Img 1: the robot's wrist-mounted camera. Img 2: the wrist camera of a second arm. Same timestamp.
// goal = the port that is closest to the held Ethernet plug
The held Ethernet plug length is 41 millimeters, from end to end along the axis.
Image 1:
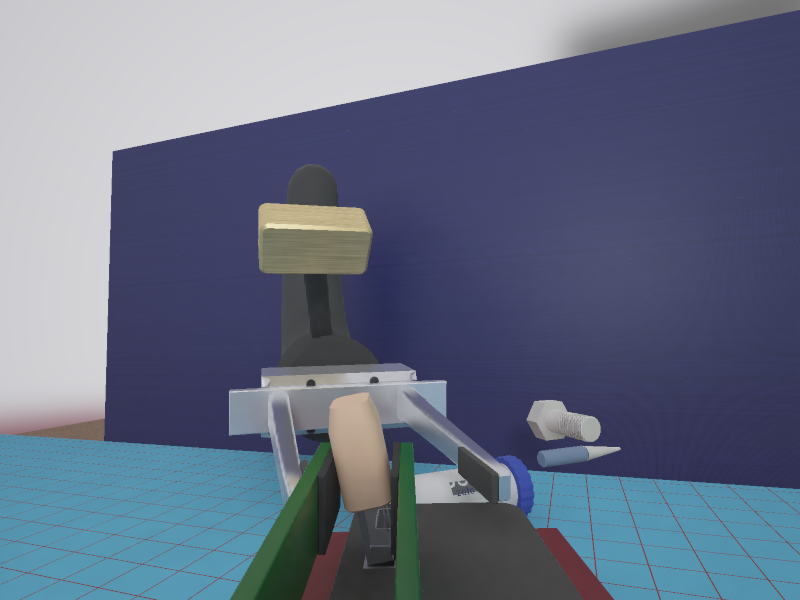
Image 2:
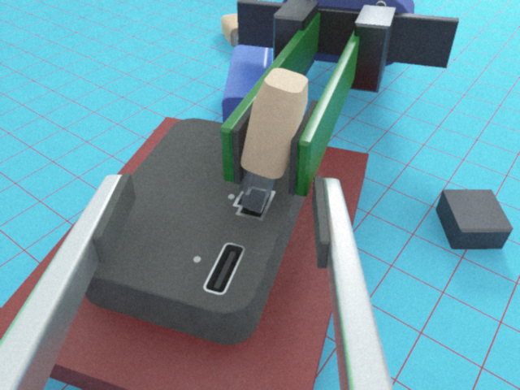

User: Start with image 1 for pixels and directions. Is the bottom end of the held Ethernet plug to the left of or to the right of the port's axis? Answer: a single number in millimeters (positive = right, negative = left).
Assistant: -0.1
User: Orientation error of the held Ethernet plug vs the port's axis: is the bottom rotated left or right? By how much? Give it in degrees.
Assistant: Right, 11 degrees
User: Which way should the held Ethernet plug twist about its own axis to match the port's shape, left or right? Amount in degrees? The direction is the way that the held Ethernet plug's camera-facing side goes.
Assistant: 0 degrees
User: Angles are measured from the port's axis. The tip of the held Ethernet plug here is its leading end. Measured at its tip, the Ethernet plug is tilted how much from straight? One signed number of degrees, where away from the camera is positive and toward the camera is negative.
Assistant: +7°
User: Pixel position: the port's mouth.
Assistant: (381, 556)
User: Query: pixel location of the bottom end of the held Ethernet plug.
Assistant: (381, 550)
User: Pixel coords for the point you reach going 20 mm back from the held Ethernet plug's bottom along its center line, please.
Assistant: (366, 478)
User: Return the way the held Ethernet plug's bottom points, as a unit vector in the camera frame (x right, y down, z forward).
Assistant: [0.20, 0.98, 0.04]
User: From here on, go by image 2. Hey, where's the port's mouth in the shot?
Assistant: (256, 202)
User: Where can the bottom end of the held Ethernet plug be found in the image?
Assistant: (256, 199)
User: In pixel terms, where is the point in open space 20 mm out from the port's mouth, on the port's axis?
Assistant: (254, 153)
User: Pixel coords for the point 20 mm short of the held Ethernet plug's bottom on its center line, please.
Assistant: (269, 148)
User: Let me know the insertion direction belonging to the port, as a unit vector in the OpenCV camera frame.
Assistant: [0.01, 0.73, 0.69]
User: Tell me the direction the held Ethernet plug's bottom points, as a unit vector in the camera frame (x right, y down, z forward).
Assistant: [-0.20, 0.75, 0.63]
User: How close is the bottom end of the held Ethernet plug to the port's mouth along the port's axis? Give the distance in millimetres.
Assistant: 1.4 mm
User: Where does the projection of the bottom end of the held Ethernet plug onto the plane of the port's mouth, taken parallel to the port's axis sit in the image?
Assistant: (256, 202)
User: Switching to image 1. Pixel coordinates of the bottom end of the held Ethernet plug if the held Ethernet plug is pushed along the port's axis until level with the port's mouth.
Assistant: (381, 556)
